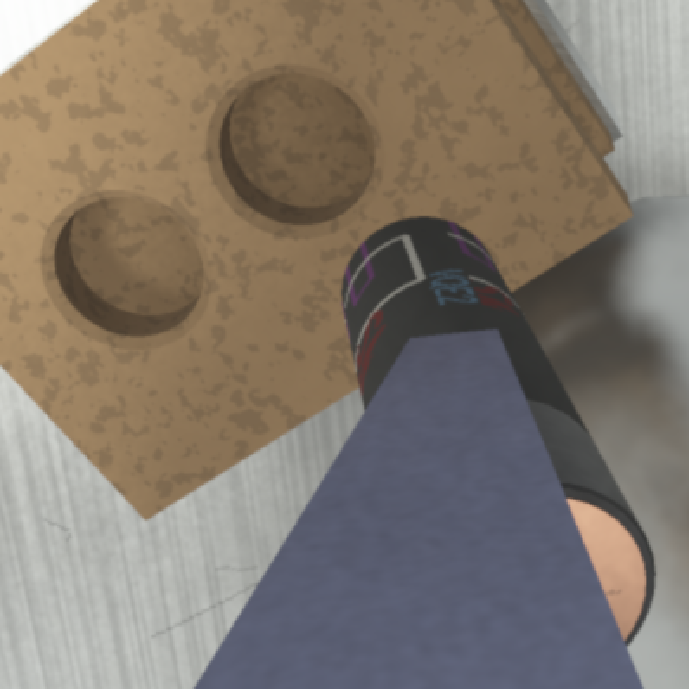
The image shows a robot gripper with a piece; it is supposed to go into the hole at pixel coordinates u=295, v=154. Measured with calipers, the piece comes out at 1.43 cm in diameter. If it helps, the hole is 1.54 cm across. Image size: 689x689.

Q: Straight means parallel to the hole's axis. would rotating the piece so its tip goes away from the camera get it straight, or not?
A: no
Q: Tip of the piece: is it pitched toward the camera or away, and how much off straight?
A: Away, 5.4°
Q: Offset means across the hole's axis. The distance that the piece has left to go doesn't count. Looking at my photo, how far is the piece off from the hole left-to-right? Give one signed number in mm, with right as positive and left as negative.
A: +14.8 mm
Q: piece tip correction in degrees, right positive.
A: 9.3
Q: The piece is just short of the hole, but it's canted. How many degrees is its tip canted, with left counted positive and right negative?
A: +9.3°
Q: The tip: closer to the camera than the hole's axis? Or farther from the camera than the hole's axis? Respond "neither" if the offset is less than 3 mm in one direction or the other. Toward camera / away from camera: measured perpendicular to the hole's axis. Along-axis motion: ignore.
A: farther
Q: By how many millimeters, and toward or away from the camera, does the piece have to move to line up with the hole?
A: 3.8 mm toward the camera.
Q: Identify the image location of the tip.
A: (420, 291)
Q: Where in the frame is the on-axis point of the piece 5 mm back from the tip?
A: (427, 311)
